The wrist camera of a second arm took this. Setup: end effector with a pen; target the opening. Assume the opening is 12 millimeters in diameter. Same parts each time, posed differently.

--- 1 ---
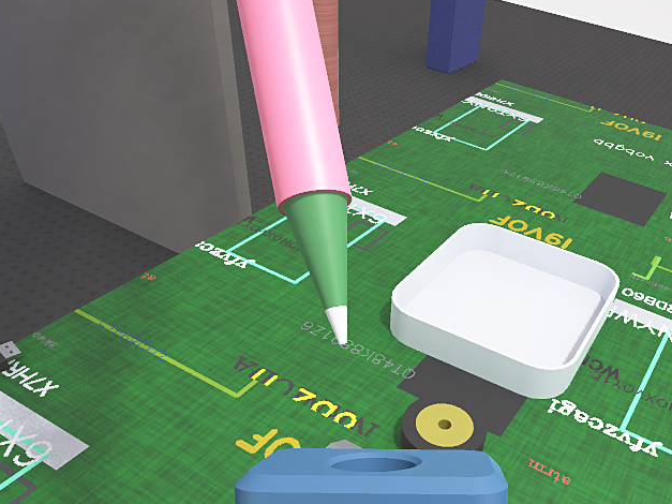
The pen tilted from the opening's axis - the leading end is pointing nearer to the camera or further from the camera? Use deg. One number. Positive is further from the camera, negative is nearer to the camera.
-9
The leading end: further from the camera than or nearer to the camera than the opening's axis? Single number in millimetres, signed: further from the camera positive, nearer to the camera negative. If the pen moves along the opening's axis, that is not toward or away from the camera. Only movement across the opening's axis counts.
-2.1
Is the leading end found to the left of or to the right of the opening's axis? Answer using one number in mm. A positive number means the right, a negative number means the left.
-4.3
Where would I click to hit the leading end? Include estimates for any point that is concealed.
(343, 344)
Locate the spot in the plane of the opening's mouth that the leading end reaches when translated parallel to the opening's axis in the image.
(343, 464)

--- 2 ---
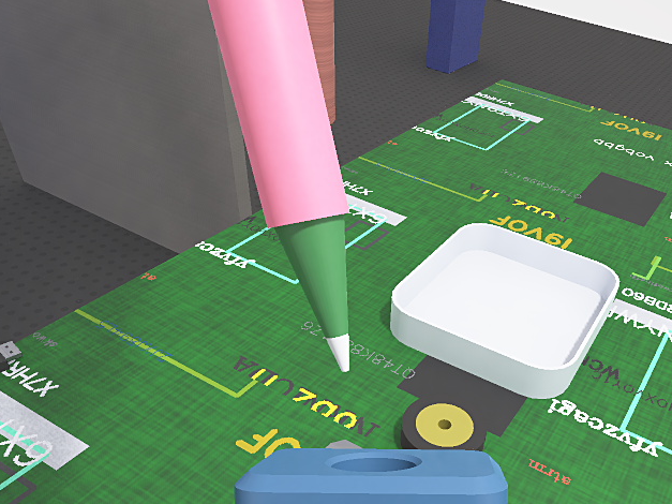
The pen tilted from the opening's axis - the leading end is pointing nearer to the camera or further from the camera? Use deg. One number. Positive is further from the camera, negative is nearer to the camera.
+11
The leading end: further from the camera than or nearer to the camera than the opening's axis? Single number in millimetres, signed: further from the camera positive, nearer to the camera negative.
-4.3
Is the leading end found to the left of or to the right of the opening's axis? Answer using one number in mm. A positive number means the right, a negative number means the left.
-3.9
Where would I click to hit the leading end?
(345, 370)
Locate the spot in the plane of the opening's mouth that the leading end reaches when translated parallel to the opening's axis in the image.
(345, 468)

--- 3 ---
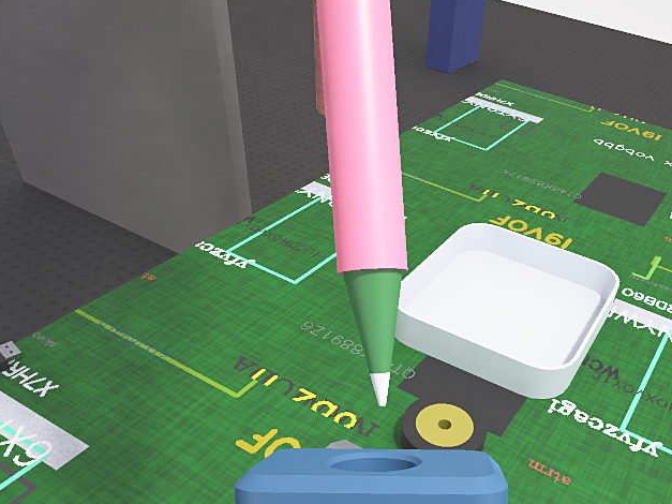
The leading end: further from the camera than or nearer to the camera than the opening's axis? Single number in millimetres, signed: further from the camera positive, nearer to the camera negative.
+4.2
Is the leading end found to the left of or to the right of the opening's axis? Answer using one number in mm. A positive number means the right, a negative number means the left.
+1.1
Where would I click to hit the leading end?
(382, 405)
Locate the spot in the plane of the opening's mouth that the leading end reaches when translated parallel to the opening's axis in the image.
(382, 455)

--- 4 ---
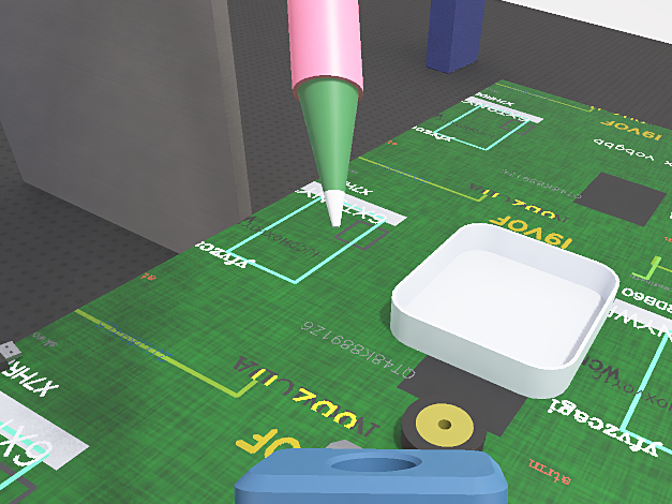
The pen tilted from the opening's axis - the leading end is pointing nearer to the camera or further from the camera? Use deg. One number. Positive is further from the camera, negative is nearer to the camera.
-6
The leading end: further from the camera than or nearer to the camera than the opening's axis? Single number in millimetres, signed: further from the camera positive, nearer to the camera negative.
+5.2
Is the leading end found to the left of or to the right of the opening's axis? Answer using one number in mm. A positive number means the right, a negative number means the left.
-5.4
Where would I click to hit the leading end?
(336, 227)
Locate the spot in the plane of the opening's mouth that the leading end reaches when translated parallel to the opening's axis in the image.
(336, 454)

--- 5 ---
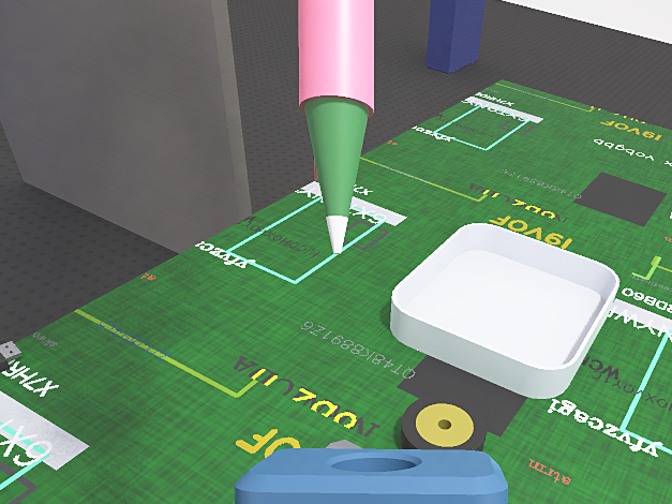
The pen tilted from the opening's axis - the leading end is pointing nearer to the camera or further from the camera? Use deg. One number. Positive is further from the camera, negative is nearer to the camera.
-1
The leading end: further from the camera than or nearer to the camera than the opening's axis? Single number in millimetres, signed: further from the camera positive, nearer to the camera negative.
+1.9
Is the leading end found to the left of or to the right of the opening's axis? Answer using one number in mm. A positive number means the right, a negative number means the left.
-5.2
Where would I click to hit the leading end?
(337, 253)
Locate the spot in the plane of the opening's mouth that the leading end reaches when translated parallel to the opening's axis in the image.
(337, 459)

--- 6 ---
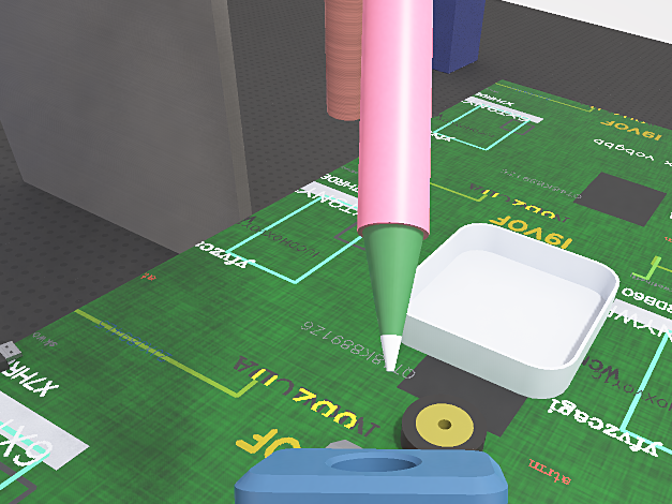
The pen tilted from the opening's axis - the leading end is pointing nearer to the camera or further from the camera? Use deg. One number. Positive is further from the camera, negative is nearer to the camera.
-8
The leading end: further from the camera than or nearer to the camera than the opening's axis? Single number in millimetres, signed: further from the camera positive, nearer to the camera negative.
-0.5
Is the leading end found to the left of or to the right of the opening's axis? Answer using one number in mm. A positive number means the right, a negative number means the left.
+2.2
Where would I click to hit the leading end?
(390, 371)
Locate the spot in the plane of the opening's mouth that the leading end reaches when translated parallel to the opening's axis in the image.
(389, 461)

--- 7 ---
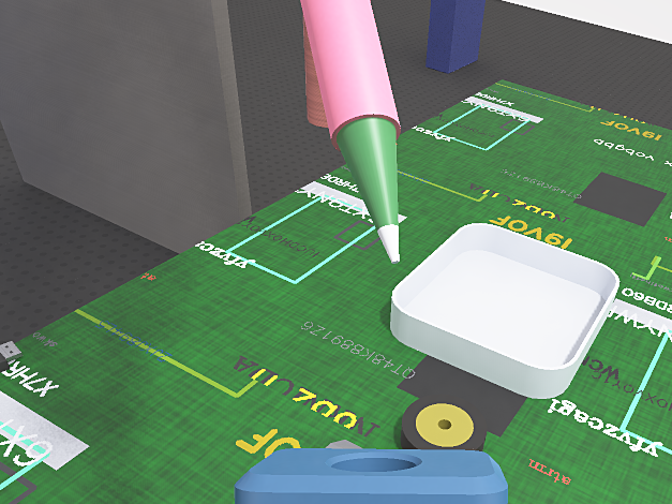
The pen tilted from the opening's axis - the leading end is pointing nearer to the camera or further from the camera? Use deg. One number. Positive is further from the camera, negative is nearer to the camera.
-15
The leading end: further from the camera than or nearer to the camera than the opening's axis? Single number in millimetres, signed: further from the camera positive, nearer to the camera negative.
+0.4
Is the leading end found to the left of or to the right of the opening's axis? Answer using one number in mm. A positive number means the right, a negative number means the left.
+2.8
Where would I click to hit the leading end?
(395, 262)
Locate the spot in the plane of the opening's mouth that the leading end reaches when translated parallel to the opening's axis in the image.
(394, 460)

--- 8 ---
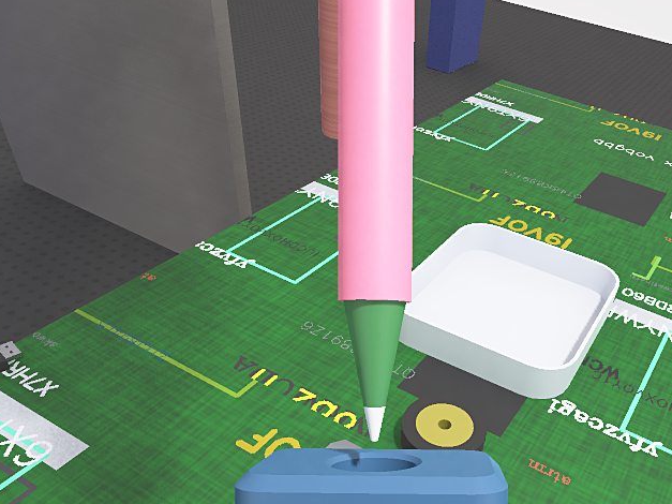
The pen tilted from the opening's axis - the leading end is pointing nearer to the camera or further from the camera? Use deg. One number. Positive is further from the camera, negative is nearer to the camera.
0
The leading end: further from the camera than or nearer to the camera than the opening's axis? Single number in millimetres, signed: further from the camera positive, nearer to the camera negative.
0.0
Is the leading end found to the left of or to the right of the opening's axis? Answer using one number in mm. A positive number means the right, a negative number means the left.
0.0
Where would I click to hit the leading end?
(374, 440)
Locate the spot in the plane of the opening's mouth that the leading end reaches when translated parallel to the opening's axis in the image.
(374, 461)
